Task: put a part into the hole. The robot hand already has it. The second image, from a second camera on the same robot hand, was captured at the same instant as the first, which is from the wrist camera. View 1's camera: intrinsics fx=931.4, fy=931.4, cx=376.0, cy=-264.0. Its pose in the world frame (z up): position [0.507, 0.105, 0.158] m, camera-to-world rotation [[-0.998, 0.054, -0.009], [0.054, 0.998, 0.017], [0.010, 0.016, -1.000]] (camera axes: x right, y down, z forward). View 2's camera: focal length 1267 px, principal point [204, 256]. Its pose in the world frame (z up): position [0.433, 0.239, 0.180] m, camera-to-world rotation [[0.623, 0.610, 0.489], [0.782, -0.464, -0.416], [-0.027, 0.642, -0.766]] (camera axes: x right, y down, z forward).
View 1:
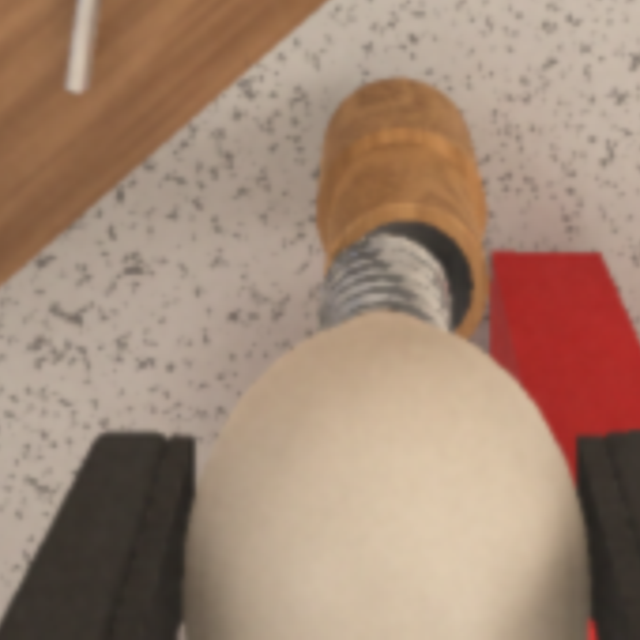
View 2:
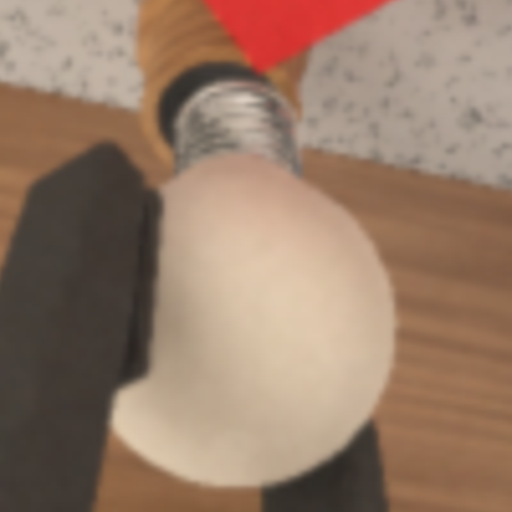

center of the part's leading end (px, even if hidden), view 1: [384, 294]
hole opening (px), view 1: [406, 286]
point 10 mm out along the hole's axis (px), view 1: [410, 337]
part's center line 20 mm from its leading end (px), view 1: [385, 406]
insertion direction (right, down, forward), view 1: [-0.01, -0.02, 1.00]
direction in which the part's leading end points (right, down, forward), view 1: [0.00, 0.00, 1.00]
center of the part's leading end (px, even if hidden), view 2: [238, 129]
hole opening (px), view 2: [220, 116]
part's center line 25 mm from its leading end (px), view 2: [236, 250]
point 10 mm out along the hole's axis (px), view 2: [219, 160]
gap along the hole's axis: 0.3 mm
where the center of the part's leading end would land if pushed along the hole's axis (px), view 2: [238, 128]
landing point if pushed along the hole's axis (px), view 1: [384, 293]
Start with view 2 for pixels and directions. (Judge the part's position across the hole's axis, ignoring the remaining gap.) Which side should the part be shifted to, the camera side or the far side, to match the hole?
The camera side, 1.8 mm.
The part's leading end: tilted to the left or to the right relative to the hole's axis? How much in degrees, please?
0.0°
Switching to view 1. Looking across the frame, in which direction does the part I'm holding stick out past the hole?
To the left.
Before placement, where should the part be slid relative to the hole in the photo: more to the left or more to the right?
It should be slid more to the right.
